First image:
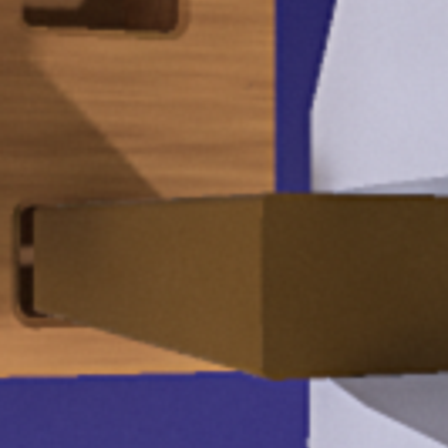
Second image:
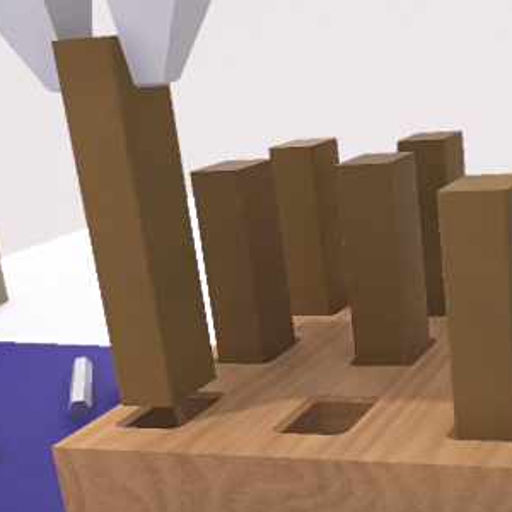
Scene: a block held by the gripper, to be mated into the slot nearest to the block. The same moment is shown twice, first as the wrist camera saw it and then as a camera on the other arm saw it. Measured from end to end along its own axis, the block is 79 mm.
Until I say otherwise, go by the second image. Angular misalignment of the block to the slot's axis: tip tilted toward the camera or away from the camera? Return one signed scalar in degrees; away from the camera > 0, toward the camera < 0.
0
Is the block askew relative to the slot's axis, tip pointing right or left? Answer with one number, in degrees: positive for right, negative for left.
0
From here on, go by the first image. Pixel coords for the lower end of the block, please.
(111, 259)
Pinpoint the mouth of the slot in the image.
(102, 262)
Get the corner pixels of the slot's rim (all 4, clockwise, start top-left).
(21, 205), (180, 206), (180, 316), (21, 319)
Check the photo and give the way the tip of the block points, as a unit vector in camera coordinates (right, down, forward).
[-0.28, -0.01, 0.96]
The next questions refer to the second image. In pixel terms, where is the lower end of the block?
(170, 390)
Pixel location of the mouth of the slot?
(171, 408)
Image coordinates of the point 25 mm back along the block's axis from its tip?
(152, 287)
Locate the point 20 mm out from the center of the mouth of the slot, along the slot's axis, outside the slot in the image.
(157, 327)
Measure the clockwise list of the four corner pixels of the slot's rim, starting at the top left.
(117, 425), (167, 392), (222, 393), (176, 427)
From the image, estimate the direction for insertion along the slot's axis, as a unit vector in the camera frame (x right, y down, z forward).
[0.08, 0.94, 0.34]
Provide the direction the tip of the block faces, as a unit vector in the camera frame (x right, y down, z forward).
[0.08, 0.94, 0.34]
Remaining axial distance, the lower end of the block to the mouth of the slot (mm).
4.5 mm
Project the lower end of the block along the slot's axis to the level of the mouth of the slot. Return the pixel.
(173, 409)
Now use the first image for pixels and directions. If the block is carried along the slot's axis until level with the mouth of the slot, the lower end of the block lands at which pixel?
(102, 258)
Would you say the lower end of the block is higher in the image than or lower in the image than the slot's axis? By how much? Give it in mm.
0.5 mm higher
